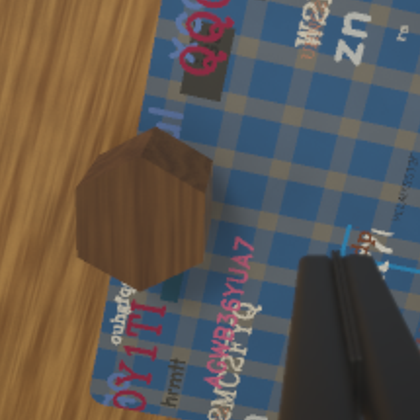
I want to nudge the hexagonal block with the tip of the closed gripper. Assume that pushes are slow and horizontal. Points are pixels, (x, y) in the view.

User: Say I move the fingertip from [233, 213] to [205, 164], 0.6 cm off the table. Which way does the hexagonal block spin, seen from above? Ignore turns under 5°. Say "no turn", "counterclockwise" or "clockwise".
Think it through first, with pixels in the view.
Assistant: In the view, it goes mostly up.
The center of mass is at [148, 206]. Projected to the push's height, it's at [153, 193].
The push's line passes right of the center of mass.
Pushing up, right of the center of mass, turns it counterclockwise.
Answer: counterclockwise
